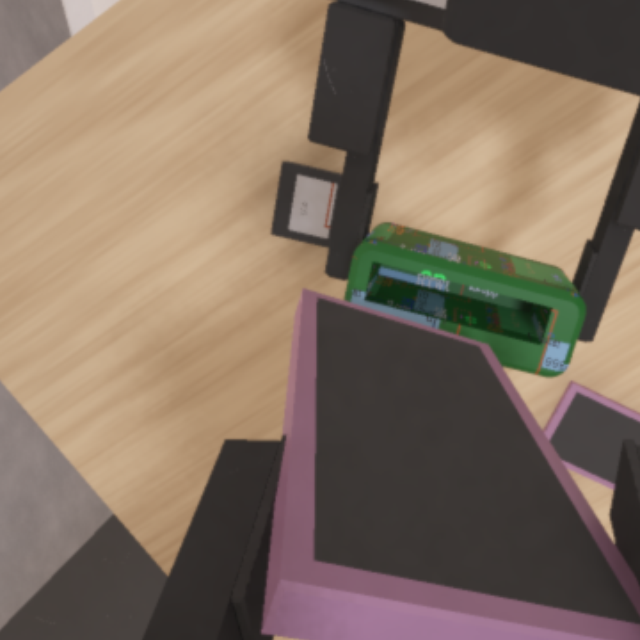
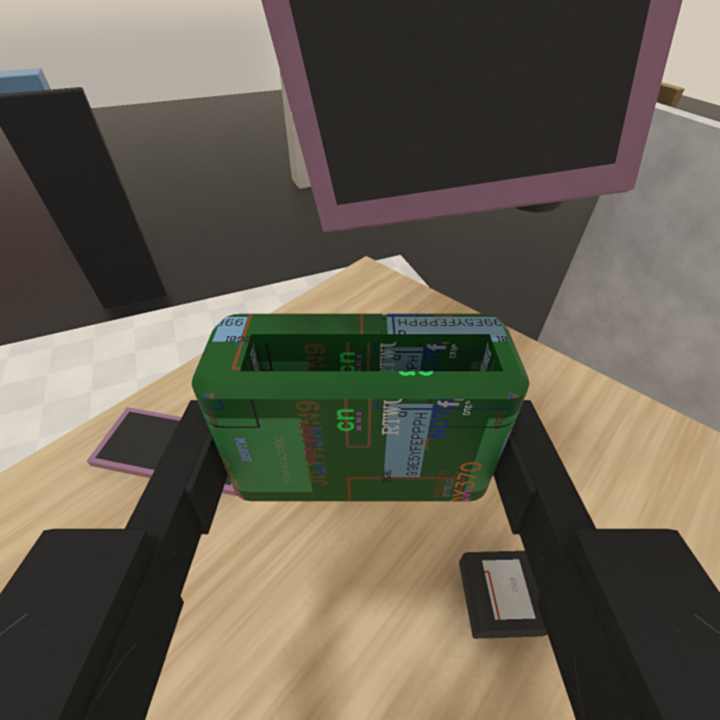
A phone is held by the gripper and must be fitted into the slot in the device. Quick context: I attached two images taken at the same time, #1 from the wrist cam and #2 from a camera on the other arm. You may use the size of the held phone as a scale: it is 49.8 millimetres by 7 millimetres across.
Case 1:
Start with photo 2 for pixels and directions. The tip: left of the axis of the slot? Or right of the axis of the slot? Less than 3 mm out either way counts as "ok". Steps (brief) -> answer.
Tip at (465, 206), slot at (370, 351)
Gap along the axis ≈ 30.9 mm
Pushed straight in, it lands at (441, 342)
Its miss has a component of 69.1 px right
Scale that way ≈ 4.53 px/mm
Offset = 69.1 / 4.53 = 15.3 mm
So: right

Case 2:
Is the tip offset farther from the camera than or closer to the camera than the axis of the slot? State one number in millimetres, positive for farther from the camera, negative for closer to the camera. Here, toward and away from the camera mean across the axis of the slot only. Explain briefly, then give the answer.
Photo 2: tip at (465, 206), slot at (370, 351)
Photo 1: tip at (394, 328), slot at (458, 304)
Let g be the gap along the axis, d the offset away from photo 2's camera, and s the offset to the right in photo 2
s ≈ 15.2 mm
In photo 2 it looks 25.5 mm out along the axis: 0.74 g + 0.66 d - 0.08 s = 25.5
In photo 1 it looks 7.0 mm out along the axis: 0.24 g + 0.91 d - 0.35 s = 7.0
Solving: g = 31.4 mm, d = 5.3 mm
So: 5.3

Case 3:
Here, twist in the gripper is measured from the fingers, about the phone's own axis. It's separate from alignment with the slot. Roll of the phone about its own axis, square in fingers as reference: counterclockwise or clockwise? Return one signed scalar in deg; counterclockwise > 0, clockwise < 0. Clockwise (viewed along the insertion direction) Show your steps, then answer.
Across its tip, its midline runs from (331, 225) to (619, 185)
Square in the fingers, that would run from (331, 246) to (594, 168)
So it's rolled about 20° clockwise
So: -20

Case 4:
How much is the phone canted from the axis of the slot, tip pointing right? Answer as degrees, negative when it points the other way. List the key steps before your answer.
Tip at (465, 206)
20 mm back along its center line: (462, 68)
If it were straight, that would be at (490, 65)
The difference has a component of 27.3 px left
At about 7.28 px/mm, that's 27.3 / 7.28 = 3.8 mm
Its rear end leans asin(3.8 / 20) = 11° that way, so its tip points right
So: 11
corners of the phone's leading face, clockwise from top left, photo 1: (305, 290), (484, 345), (476, 364), (298, 311)
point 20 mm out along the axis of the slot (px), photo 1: (457, 321)
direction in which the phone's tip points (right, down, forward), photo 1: [-0.18, -0.37, 0.91]
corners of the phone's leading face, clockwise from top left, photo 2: (333, 218), (613, 178), (626, 192), (328, 232)
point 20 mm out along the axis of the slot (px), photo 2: (372, 271)
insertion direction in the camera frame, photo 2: [0.00, 0.73, 0.68]
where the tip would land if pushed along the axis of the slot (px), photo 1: (403, 300)

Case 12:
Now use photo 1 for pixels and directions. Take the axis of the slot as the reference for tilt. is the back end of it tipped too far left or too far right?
right

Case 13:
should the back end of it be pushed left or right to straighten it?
left

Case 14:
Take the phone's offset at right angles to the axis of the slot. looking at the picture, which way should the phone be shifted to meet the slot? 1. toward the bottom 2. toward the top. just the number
1

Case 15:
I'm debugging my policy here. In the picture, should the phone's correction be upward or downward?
Downward
